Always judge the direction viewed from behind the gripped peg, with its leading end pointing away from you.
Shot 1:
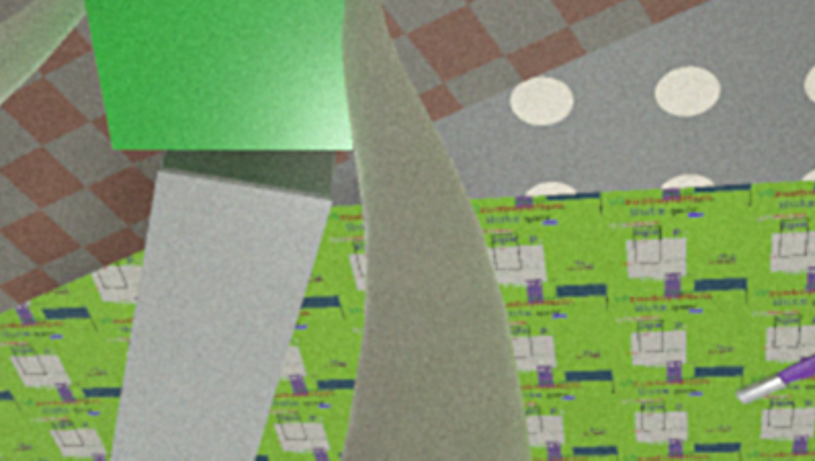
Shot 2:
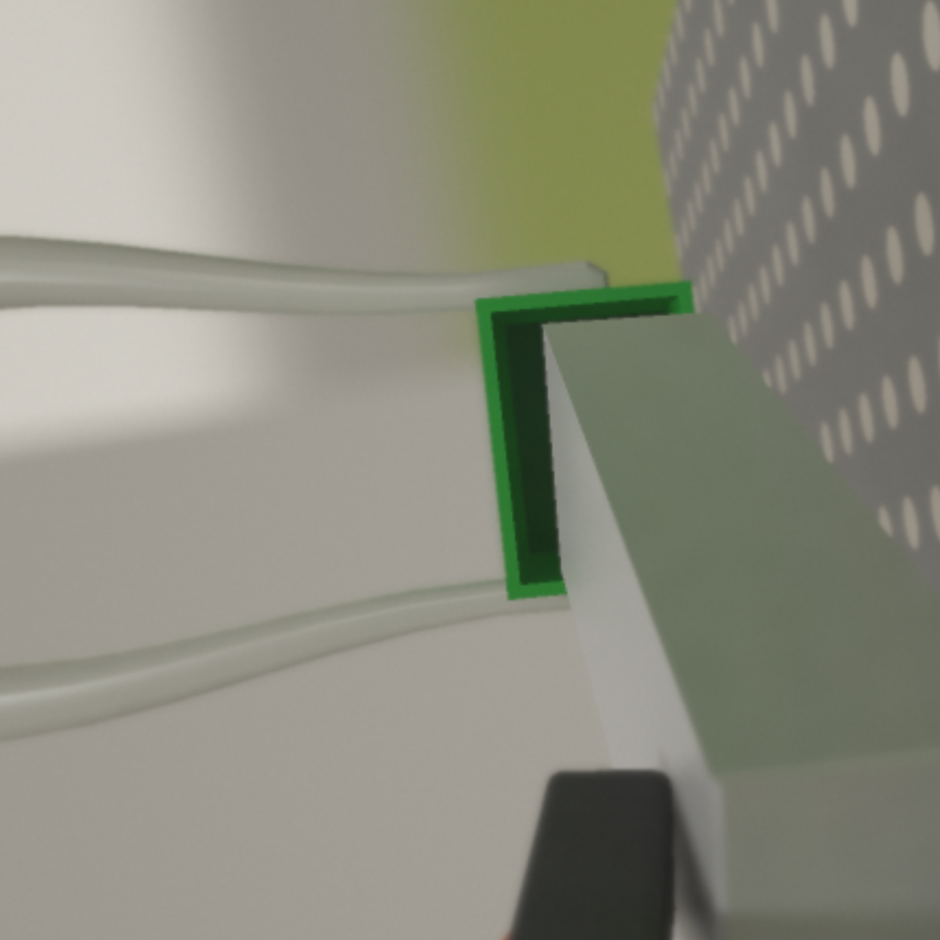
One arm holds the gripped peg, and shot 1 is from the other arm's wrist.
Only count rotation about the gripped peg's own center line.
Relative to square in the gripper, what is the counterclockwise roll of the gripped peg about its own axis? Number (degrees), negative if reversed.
2
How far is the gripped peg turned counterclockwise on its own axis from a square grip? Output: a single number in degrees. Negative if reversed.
2
